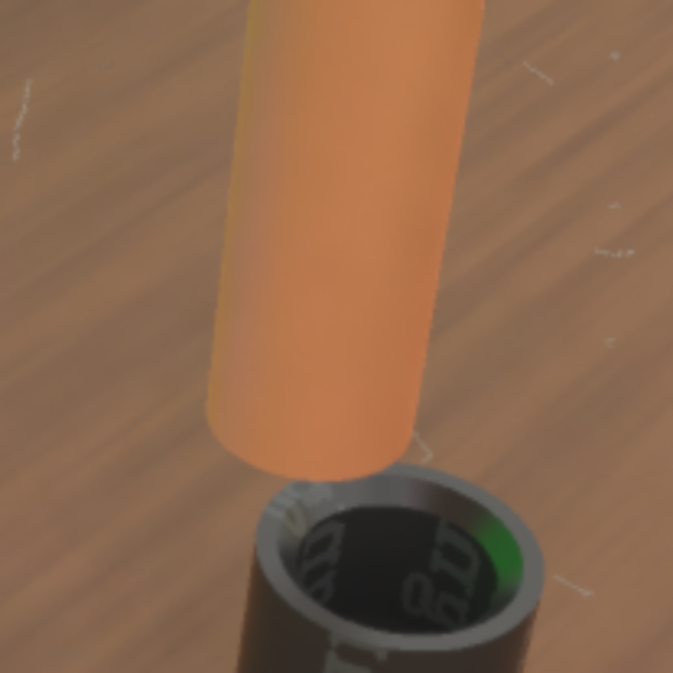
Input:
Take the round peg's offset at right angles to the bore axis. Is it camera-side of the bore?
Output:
Yes.
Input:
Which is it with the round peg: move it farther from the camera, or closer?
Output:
Move it farther from the camera, 1.2 mm.
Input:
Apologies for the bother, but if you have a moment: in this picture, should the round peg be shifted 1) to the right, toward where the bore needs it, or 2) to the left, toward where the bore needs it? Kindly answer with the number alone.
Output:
1
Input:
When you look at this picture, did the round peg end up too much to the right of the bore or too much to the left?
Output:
left
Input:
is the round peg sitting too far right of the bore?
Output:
no
